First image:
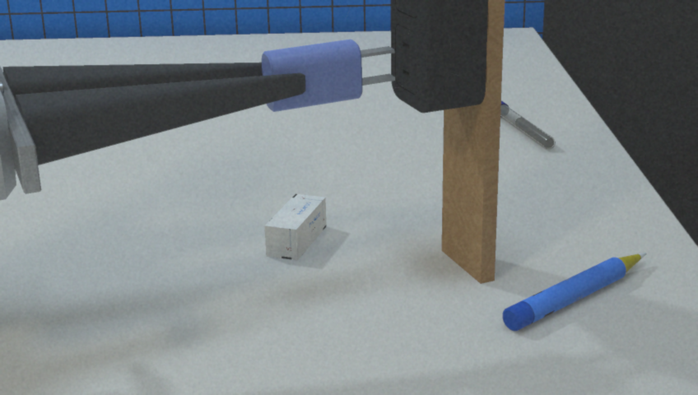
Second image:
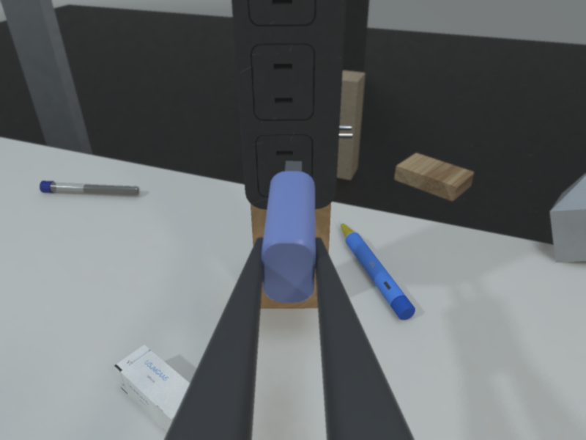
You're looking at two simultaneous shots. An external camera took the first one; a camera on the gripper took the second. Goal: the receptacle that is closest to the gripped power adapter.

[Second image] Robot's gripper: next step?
Tilt the gripped power adapter's tail end 2° to the right, pivoting on its tip. Move the gripped power adapter 4 mm to the left. Then push it straight in.

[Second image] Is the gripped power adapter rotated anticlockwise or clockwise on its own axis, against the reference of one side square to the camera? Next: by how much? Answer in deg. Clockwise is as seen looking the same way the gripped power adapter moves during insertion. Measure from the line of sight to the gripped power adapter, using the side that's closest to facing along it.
anticlockwise, 2°
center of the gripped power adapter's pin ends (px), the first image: x=392, y=63
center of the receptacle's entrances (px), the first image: x=406, y=59
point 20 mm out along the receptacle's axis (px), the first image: x=365, y=64
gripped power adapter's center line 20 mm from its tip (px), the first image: x=350, y=69
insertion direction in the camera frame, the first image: [0.92, -0.16, 0.35]
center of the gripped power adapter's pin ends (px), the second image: x=293, y=176
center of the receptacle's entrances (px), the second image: x=284, y=167
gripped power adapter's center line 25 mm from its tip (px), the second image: x=291, y=212
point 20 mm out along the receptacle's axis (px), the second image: x=284, y=191
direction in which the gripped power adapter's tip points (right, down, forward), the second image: [0.04, -0.59, 0.80]
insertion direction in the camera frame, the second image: [0.00, -0.57, 0.82]
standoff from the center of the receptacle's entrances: 8 mm
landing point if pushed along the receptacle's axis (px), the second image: x=293, y=166
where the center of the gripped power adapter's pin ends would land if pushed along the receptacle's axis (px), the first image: x=409, y=61

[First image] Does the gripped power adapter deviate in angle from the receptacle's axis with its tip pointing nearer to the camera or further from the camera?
nearer
